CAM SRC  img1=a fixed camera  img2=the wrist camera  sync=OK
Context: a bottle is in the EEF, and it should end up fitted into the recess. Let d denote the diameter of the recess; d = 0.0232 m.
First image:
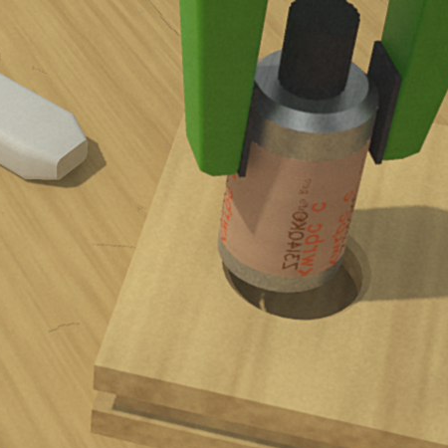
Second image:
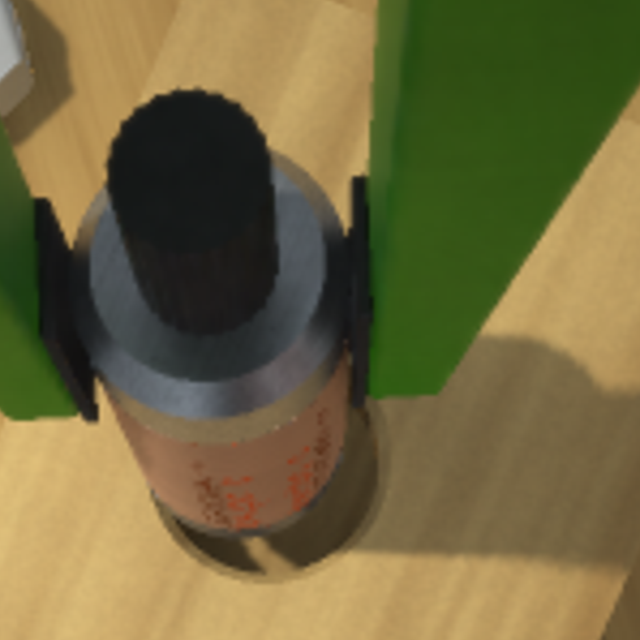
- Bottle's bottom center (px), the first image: [278, 257]
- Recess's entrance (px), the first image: [296, 265]
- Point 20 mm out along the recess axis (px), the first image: [313, 178]
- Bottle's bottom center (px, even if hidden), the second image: [241, 441]
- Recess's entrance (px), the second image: [268, 460]
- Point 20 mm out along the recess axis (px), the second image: [254, 392]
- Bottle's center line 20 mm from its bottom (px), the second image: [225, 362]
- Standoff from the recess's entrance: 0.5 mm
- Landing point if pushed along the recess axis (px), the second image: [241, 442]
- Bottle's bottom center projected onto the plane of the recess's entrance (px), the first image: [277, 259]
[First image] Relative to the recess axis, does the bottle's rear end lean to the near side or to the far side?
Far side
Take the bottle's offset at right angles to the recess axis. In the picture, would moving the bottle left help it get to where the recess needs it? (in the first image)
No
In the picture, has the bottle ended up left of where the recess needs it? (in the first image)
Yes
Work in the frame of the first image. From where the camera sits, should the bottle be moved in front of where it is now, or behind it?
in front
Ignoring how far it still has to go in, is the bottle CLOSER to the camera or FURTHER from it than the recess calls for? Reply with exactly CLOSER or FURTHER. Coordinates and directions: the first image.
FURTHER
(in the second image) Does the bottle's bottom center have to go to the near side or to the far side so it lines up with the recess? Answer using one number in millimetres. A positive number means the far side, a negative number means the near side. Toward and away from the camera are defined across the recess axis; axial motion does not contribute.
-2.5
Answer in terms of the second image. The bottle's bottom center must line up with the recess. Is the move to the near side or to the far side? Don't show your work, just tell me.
Near side
